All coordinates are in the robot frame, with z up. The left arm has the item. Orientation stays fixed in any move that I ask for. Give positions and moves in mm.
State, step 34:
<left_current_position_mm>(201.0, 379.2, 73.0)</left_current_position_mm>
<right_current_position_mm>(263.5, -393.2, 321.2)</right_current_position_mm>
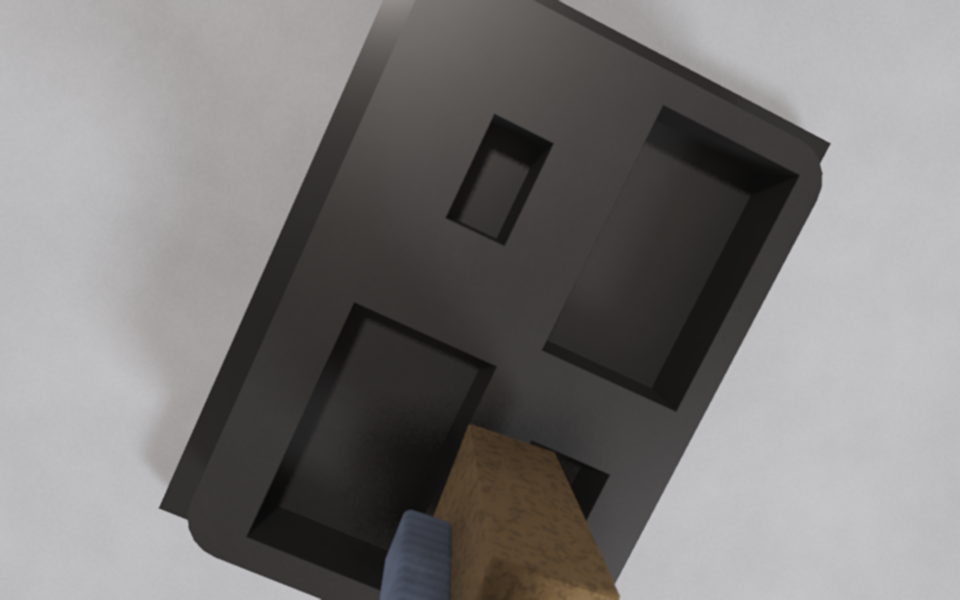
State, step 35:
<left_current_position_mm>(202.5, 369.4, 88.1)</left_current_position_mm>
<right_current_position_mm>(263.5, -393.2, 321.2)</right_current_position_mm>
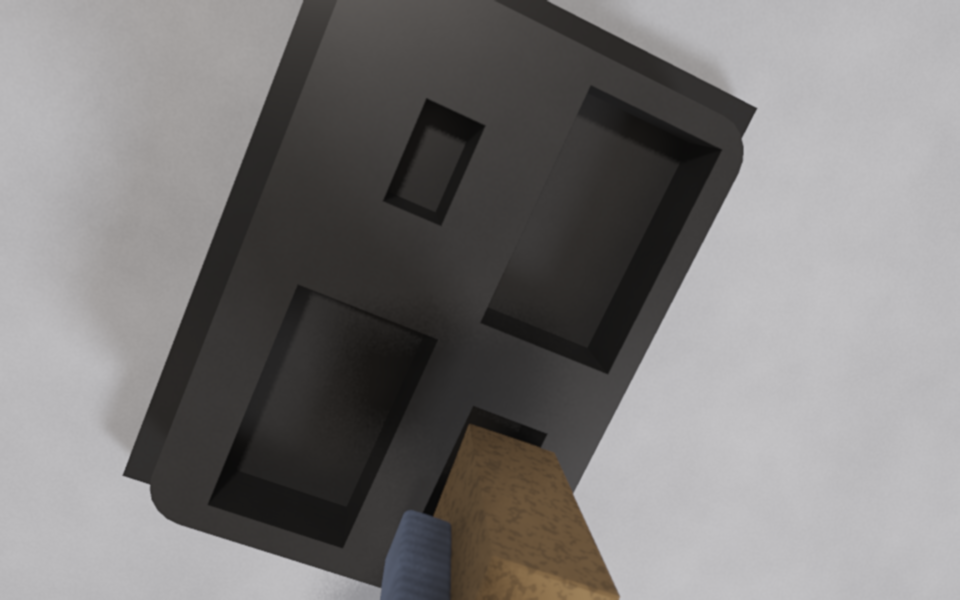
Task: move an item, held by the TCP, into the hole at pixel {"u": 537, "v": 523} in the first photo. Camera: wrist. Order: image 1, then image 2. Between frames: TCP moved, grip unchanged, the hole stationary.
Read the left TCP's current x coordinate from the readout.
202.5
